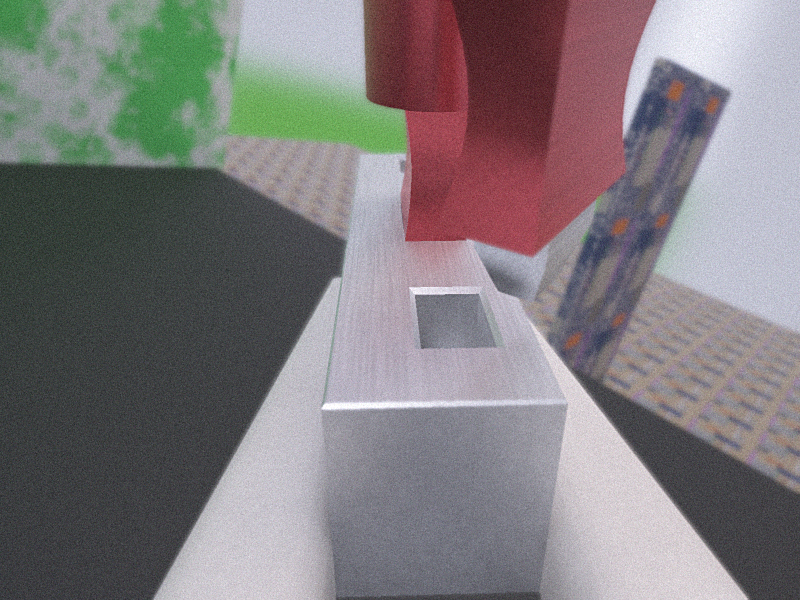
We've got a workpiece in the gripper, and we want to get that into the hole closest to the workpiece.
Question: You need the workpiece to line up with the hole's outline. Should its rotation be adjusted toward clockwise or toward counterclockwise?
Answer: It should be adjusted toward counterclockwise.
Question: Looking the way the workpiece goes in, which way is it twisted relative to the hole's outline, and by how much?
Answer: Clockwise, 36°
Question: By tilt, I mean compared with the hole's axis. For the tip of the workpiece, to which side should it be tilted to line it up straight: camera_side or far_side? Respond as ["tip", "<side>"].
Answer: ["tip", "camera_side"]
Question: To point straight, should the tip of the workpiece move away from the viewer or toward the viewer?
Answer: toward
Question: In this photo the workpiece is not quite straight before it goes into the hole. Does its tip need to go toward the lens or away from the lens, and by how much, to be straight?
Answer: Toward the lens, 5°
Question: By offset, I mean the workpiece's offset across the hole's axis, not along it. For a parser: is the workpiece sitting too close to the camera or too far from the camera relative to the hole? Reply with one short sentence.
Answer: It is too close to the camera.
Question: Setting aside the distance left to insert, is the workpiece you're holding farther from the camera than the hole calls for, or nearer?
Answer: Nearer
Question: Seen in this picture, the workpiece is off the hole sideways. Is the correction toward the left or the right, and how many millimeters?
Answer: Toward the left, 9.8 mm
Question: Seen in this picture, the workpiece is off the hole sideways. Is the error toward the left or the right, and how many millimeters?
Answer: Toward the right, 9.8 mm
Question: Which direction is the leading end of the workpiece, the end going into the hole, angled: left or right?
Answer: left
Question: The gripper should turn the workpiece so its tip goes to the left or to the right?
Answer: So the tip goes to the right.
